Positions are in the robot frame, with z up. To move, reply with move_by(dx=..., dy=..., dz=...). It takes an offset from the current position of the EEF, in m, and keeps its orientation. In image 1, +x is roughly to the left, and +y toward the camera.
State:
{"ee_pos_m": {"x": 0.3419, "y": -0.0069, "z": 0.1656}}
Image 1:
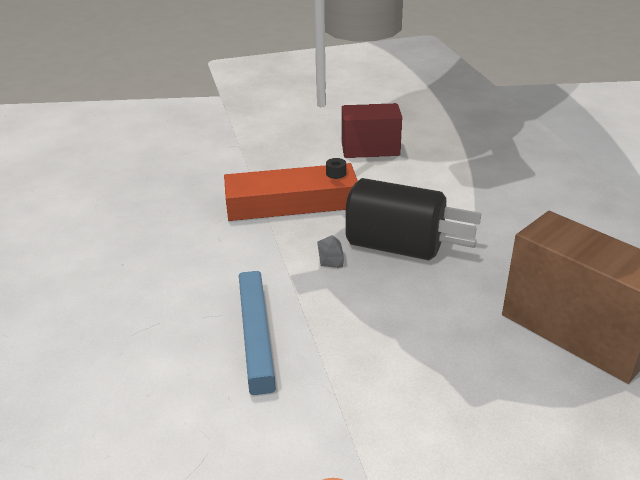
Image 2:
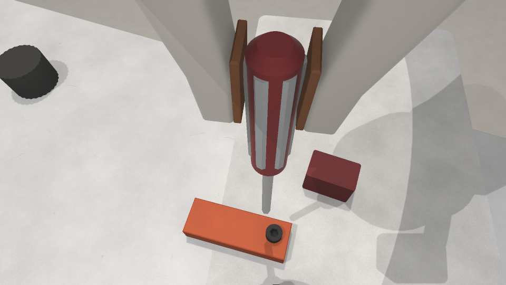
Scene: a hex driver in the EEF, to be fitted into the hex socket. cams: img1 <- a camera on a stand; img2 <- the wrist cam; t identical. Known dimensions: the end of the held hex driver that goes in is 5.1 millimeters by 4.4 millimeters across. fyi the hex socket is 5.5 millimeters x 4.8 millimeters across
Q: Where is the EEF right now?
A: {"x": 0.3419, "y": -0.0069, "z": 0.1656}

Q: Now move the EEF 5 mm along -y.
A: move_by(dx=0.0000, dy=-0.0050, dz=0.0000)
